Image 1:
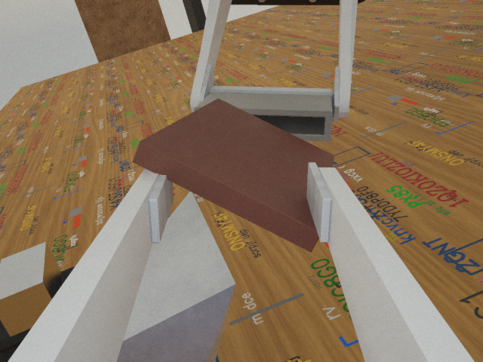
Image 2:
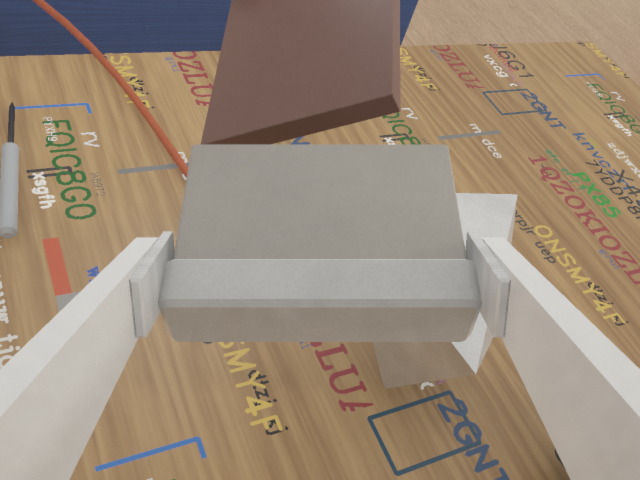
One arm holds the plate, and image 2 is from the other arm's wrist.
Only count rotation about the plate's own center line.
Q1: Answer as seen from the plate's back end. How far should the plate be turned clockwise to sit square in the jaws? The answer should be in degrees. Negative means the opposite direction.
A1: -24

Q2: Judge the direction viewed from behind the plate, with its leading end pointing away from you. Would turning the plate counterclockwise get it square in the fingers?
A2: yes

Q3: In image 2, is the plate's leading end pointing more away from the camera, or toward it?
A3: toward
